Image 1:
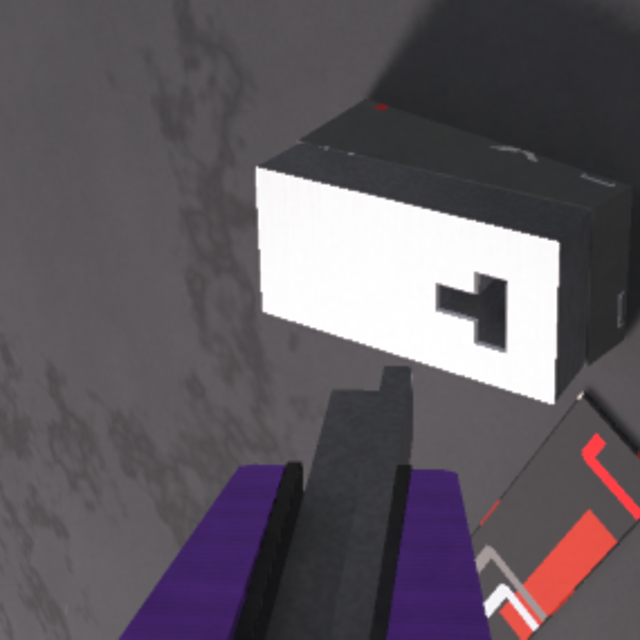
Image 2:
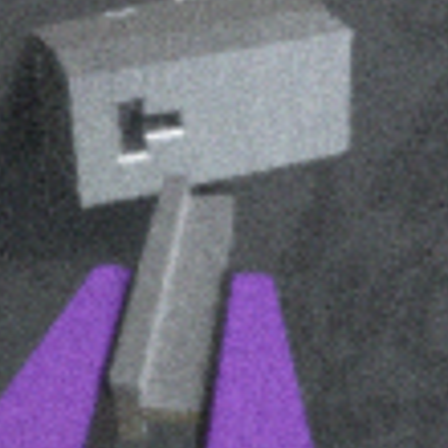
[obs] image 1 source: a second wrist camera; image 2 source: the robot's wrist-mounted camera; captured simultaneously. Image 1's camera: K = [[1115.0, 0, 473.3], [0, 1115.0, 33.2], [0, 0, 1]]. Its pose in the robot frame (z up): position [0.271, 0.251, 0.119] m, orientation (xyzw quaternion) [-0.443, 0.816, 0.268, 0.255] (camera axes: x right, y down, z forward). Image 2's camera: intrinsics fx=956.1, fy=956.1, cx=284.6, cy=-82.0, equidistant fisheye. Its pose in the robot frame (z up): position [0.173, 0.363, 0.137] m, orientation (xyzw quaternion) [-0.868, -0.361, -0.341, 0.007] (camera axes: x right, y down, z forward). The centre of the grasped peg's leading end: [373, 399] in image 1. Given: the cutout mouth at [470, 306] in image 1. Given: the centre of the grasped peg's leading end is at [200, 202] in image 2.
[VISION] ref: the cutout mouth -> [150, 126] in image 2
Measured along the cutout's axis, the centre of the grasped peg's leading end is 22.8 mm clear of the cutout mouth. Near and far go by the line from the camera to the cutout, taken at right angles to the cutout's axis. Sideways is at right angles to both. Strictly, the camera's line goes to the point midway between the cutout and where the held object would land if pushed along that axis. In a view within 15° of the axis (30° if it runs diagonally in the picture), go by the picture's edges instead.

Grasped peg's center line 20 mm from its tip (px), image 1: [346, 525]
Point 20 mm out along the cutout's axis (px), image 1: [387, 386]
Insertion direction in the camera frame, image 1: [0.47, -0.25, 0.84]
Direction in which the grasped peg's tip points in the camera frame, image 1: [0.04, -0.29, 0.96]
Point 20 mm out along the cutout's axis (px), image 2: [193, 192]
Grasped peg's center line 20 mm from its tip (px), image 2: [181, 295]
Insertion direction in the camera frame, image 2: [-0.41, -0.26, 0.87]
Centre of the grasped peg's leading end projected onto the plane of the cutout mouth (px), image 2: [151, 126]
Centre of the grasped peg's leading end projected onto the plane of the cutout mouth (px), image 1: [470, 306]
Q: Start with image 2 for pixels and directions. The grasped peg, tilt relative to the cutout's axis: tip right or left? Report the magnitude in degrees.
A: 24° right
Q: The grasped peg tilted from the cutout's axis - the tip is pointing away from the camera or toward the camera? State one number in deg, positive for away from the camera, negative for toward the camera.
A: 12
